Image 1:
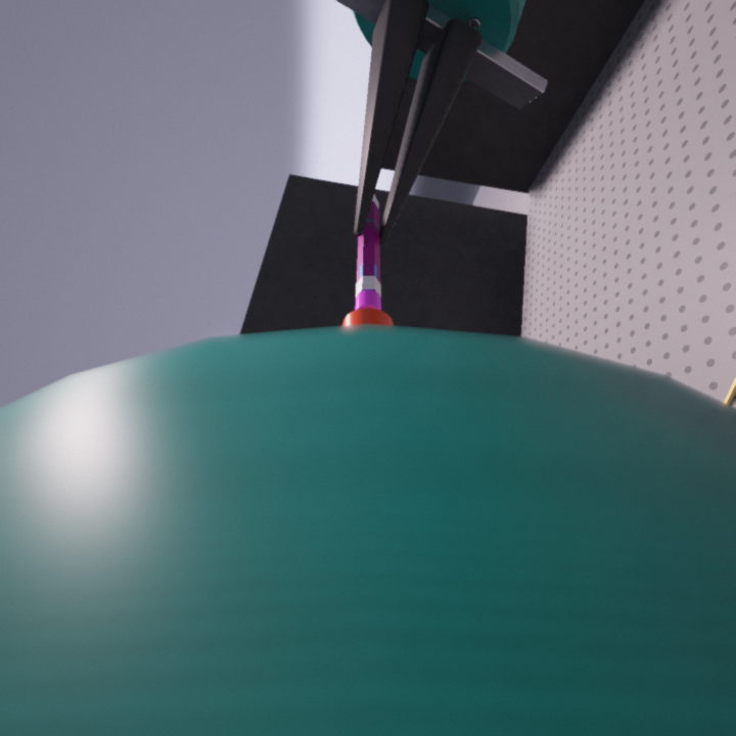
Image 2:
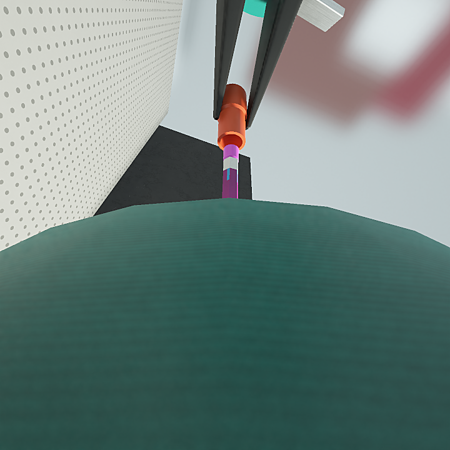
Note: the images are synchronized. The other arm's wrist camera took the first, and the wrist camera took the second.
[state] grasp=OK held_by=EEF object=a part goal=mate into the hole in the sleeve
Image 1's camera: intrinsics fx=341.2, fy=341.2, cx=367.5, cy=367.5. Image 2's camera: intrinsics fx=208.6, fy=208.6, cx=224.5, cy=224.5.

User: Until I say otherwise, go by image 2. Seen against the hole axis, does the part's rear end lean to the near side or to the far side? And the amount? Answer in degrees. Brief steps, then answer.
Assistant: If it were straight, the part would be seen about 48° from end-on
It's seen about 48° from end-on
Its rear end leans 48 - 48 = 0°
=> 0 deg
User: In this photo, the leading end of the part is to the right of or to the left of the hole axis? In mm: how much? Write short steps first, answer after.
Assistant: Leading end at (231, 148), hole at (231, 142)
Gap along the axis ≈ 5.7 mm
Pushed straight in, it lands at (231, 142)
Its miss has a component of 0.1 px left
Scale that way ≈ 1.39 px/mm
Offset = 0.1 / 1.39 = 0.1 mm
=> left, 0.1 mm
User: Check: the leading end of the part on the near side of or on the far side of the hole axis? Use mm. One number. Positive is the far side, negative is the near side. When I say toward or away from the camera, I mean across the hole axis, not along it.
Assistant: 0.0
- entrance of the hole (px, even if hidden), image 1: (367, 326)
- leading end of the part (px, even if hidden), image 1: (368, 316)
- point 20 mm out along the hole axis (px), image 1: (367, 293)
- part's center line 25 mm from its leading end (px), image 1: (368, 277)
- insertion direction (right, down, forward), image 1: [0.00, 0.80, -0.60]
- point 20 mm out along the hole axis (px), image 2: (231, 165)
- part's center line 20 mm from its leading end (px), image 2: (230, 172)
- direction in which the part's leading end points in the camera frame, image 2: [0.03, -0.93, 0.37]
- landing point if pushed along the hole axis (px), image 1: (368, 326)
